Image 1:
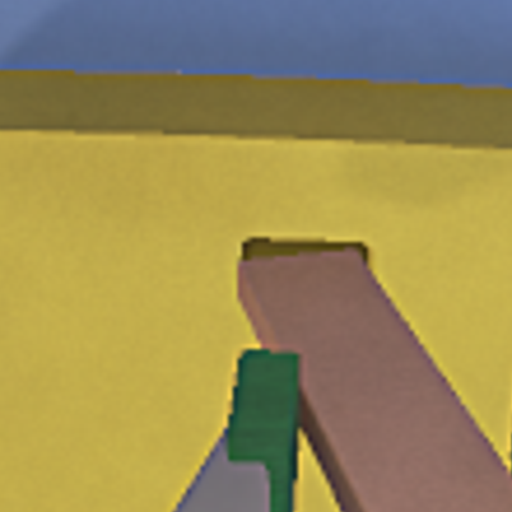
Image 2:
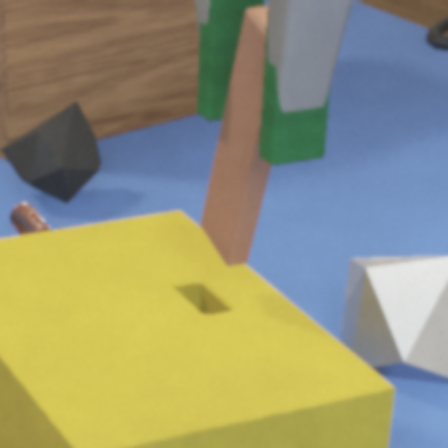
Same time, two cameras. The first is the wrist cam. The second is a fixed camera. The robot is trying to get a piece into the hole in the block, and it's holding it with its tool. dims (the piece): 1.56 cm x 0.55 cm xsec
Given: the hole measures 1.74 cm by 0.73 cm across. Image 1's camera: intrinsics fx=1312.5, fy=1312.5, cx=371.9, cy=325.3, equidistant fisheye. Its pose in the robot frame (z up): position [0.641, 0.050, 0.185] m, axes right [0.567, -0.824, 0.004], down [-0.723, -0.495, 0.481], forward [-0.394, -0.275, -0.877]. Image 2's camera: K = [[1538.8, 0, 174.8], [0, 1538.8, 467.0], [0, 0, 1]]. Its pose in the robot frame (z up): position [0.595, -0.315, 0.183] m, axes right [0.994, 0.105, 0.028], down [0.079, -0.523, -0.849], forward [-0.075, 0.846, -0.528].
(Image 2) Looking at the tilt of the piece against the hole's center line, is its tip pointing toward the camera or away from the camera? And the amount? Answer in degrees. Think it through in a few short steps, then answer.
If it were straight, the piece would be seen about 66° from end-on
It's seen about 51° from end-on
Its tail end leans 66 - 51 = 15° toward the camera, so its tip points away from the camera
=> Away, 15°

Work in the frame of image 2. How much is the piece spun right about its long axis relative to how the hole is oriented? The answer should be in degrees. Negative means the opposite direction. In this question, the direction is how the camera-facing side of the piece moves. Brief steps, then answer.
Across its tip, its midline runs from (215, 247) to (230, 245)
Matched to the hole, that would run from (215, 247) to (230, 245)
So it's rolled about 0°
=> 0

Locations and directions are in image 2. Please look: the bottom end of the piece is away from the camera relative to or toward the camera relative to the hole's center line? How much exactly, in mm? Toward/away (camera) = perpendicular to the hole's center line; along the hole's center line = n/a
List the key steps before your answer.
Image 2: tip at (222, 246), hole at (203, 296)
Image 1: tip at (296, 271), hole at (304, 266)
Let g be the gap along the axis, d the offset away from image 2's camera, and s the offset to the right in image 2
s ≈ 4.1 mm
In image 2 it looks 11.8 mm out along the axis: 0.9 g + 0.43 d = 11.8
In image 1 it looks -1.0 mm across the axis (right is positive): -0.91 d + 0.41 s = -1.0
Solving: g = 11.7 mm, d = 2.9 mm
=> Away, 2.9 mm

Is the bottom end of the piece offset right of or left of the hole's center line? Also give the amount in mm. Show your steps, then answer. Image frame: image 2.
Tip at (222, 246), hole at (203, 296)
Gap along the axis ≈ 11.7 mm
Pushed straight in, it lands at (220, 292)
Its miss has a component of 17.4 px right
Scale that way ≈ 4.24 px/mm
Offset = 17.4 / 4.24 = 4.1 mm
=> Right, 4.1 mm

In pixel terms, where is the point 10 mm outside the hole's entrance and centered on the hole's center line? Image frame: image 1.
(301, 301)

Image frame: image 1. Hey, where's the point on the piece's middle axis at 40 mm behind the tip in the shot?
(399, 447)

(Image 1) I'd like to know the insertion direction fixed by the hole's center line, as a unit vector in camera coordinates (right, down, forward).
[0.00, -0.48, 0.88]

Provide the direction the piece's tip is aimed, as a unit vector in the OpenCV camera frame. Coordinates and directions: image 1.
[-0.31, -0.47, 0.83]

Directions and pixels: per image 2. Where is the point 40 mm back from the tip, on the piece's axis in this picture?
(256, 102)

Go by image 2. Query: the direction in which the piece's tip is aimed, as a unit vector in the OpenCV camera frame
[-0.15, 0.66, 0.73]

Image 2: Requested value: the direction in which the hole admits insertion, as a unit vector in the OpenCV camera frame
[-0.03, 0.85, 0.53]

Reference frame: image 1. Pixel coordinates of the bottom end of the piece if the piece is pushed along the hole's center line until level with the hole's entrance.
(300, 232)
